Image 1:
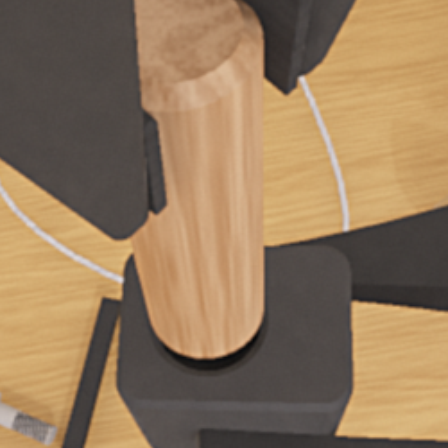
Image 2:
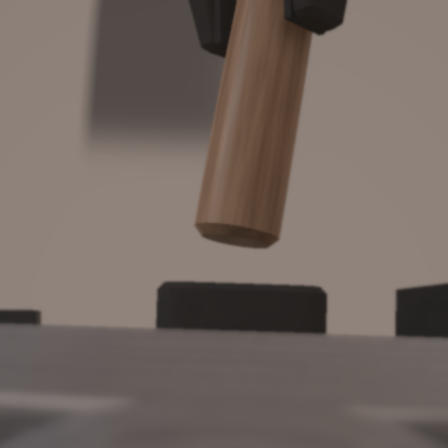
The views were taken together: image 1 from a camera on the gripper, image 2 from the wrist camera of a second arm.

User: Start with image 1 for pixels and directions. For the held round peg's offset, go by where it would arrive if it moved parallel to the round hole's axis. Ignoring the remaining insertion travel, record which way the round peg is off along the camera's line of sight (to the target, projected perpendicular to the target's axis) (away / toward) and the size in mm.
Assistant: Toward, 2.8 mm
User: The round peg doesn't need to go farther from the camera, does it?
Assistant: Yes, it does.
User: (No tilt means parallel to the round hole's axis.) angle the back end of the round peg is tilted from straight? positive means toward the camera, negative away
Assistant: -8°
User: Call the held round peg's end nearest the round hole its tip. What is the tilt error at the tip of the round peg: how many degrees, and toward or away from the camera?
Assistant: 8° toward the camera
